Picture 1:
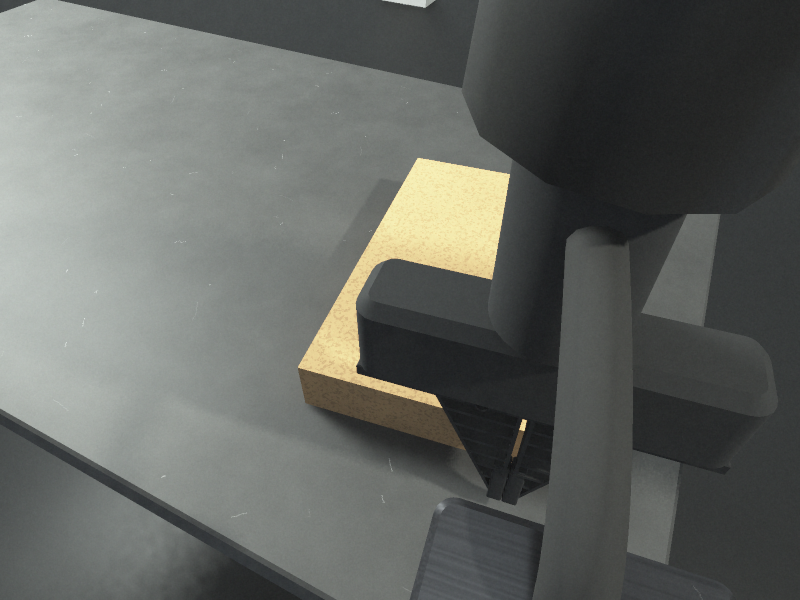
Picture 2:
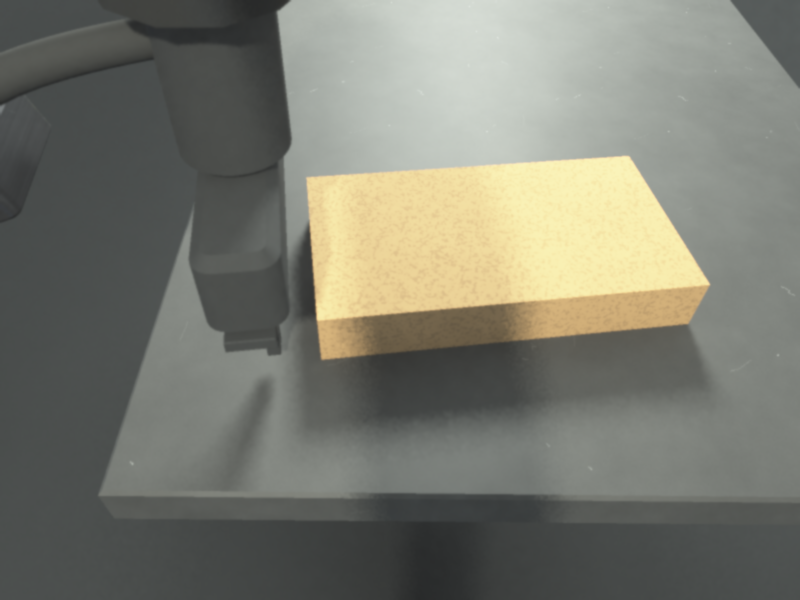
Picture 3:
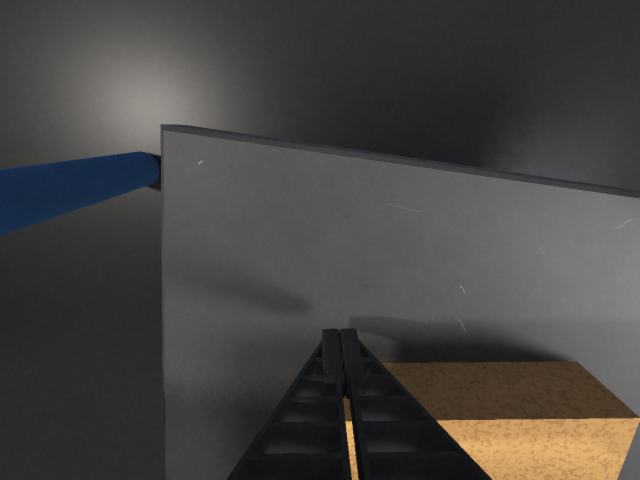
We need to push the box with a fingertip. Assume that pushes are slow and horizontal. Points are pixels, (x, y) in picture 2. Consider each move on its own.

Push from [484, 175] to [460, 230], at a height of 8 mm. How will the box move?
It slides, and turns counterclockwise by about 10° (seen from above).

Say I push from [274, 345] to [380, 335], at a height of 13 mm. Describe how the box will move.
It slides, and turns counterclockwise by about 5° (seen from above).

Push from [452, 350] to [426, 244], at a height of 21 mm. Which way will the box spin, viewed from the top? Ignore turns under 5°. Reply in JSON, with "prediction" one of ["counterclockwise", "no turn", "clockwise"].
{"prediction": "clockwise"}

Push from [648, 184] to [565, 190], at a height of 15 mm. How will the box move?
It slides, and turns counterclockwise by about 5° (seen from above).

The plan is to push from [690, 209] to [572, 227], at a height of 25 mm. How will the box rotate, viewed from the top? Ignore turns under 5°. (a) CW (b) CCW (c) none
c

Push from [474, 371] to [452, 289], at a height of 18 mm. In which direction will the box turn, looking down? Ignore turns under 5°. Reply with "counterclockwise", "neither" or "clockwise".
clockwise
